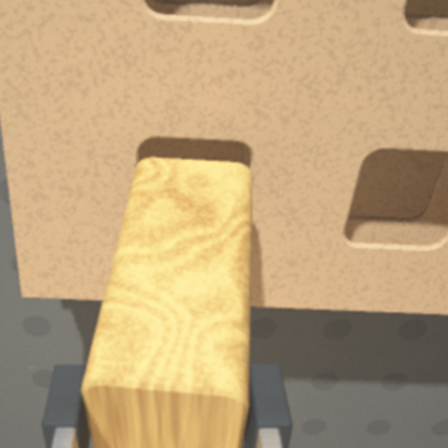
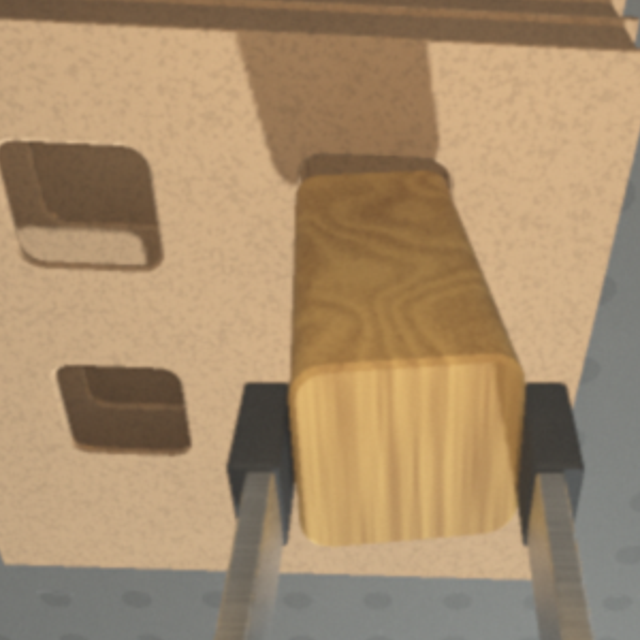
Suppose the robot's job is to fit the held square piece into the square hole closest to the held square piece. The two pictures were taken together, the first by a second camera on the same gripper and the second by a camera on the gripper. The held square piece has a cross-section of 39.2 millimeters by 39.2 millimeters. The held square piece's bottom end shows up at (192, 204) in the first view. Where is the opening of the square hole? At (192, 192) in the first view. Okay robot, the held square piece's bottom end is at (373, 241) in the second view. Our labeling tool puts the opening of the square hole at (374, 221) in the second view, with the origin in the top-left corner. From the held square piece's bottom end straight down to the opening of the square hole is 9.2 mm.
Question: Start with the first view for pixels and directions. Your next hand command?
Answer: Tilt the held square piece's tail end 7 deg right and 10 deg to the near side, pivoting on its tip. Twist it 3 deg clockwise, as seen from its tail end. Then guide it straight in.
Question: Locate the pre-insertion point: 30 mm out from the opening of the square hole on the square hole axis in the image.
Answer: (195, 236)
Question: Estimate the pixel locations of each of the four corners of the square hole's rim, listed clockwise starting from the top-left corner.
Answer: (138, 137), (254, 143), (239, 240), (136, 235)
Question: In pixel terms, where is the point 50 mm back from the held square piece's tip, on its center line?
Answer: (178, 314)
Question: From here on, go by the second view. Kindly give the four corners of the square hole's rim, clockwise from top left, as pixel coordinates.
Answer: (299, 155), (452, 162), (441, 282), (302, 276)
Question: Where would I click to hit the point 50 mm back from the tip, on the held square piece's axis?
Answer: (390, 342)
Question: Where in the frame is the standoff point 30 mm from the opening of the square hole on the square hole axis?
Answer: (369, 291)
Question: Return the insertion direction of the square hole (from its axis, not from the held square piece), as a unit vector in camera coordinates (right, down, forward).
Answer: [0.00, -0.59, 0.80]
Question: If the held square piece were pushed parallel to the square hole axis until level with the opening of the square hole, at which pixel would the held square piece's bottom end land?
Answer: (374, 221)
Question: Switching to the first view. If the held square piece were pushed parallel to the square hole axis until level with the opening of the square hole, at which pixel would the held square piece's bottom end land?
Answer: (192, 192)
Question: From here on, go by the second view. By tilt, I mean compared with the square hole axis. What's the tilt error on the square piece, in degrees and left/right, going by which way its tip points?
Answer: 5° left
